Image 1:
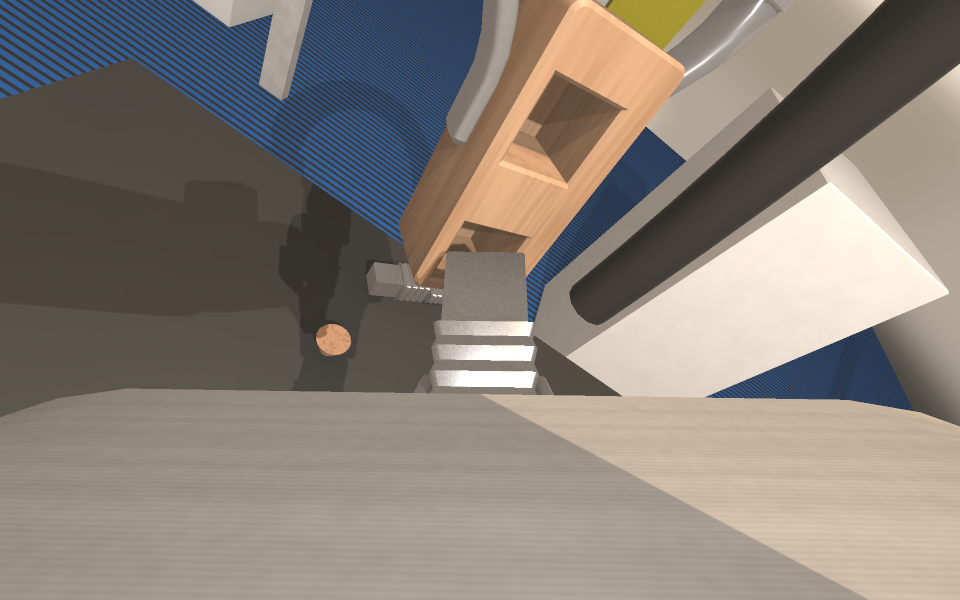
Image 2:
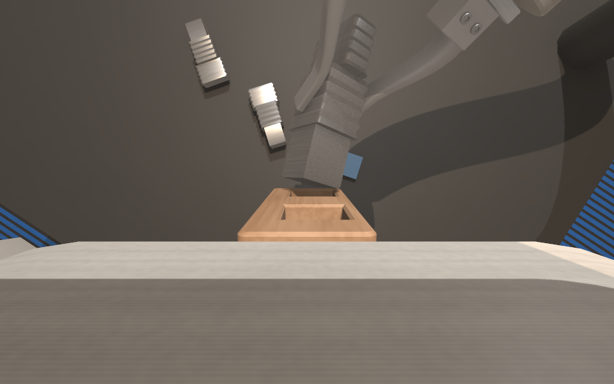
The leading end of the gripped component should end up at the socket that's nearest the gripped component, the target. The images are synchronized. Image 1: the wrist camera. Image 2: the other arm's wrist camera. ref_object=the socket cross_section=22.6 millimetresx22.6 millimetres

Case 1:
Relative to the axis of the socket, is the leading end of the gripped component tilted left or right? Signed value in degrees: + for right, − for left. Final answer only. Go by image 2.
-13
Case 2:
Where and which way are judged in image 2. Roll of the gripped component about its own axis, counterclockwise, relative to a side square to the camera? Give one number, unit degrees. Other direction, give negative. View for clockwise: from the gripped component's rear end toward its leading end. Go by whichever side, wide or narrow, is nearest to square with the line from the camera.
31
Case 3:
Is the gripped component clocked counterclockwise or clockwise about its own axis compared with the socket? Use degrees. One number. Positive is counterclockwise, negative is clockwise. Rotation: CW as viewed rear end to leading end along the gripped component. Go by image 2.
31
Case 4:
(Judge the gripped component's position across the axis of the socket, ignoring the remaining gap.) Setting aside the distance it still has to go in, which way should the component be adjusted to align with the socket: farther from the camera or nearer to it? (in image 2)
Nearer
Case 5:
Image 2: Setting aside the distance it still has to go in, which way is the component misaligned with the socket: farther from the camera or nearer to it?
Farther
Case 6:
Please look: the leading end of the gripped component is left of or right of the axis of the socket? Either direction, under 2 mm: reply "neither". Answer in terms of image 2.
neither
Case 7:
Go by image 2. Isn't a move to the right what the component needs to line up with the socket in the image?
Yes
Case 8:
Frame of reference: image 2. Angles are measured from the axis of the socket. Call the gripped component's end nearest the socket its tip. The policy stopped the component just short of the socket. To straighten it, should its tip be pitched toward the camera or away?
Its tip should be pitched away from the camera.
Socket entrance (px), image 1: [480, 259]
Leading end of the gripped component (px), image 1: [485, 274]
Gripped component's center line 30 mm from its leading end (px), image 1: [484, 364]
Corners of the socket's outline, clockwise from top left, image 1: [465, 223], [528, 239], [491, 288], [431, 279]
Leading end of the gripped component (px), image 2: [310, 182]
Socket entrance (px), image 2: [312, 192]
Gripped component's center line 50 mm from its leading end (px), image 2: [331, 89]
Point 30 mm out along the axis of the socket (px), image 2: [312, 131]
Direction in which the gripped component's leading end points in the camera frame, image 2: [-0.23, 0.97, -0.07]
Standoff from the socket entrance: 0.0047 m
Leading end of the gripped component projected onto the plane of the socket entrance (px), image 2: [310, 191]
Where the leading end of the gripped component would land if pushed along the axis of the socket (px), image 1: [480, 263]
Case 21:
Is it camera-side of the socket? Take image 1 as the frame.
No.
